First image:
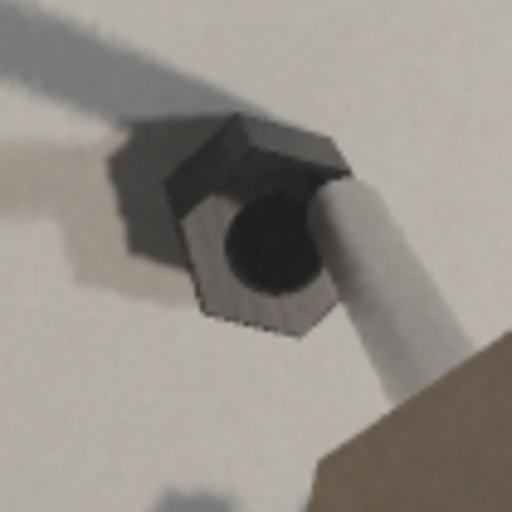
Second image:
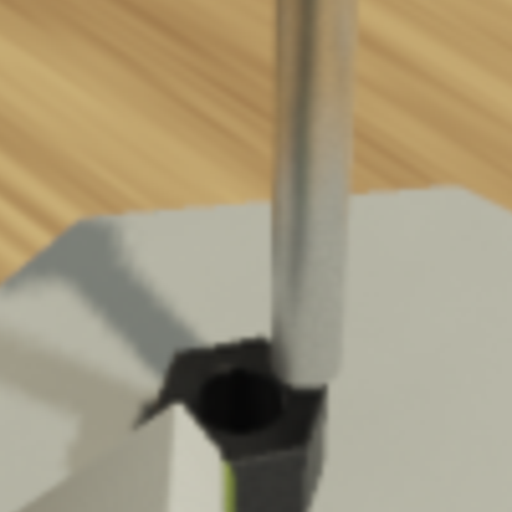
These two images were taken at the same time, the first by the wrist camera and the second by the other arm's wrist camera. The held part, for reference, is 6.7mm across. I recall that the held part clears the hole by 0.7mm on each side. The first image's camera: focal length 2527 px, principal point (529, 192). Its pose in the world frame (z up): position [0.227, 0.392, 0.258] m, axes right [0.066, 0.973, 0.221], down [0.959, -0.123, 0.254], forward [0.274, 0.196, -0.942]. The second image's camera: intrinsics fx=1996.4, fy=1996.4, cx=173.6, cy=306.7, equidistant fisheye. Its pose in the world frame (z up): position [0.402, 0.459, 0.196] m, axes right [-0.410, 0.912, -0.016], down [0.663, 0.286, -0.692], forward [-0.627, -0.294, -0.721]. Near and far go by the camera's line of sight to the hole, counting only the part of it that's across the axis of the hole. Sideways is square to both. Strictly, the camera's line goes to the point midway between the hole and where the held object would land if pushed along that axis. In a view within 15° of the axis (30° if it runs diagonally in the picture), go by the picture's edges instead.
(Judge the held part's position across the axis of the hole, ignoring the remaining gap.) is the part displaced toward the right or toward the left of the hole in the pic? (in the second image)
toward the right

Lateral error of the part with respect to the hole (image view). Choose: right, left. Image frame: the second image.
Right

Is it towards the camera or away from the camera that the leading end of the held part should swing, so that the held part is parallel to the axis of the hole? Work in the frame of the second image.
Away

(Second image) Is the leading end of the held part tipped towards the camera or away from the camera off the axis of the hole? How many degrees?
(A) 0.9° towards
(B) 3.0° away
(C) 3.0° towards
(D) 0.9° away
C

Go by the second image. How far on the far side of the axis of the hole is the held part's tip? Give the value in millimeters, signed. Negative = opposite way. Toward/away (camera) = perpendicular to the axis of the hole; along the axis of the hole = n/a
+0.8
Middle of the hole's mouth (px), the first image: (278, 245)
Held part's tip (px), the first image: (346, 218)
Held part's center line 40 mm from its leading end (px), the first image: (420, 351)
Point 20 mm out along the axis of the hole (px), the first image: (311, 316)
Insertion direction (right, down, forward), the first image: [-0.22, -0.25, 0.94]
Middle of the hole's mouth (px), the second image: (239, 398)
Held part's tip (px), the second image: (306, 361)
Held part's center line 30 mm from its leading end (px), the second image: (314, 101)
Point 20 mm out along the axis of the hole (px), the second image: (241, 244)
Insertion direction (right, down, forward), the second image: [0.02, 0.69, 0.72]
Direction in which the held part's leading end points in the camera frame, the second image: [0.02, 0.73, 0.68]
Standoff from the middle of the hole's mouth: 4.5 mm
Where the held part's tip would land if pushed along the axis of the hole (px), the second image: (304, 394)
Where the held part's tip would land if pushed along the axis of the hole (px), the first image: (338, 204)

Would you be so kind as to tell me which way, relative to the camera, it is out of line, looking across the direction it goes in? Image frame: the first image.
Toward the camera

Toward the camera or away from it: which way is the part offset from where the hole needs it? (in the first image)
Toward
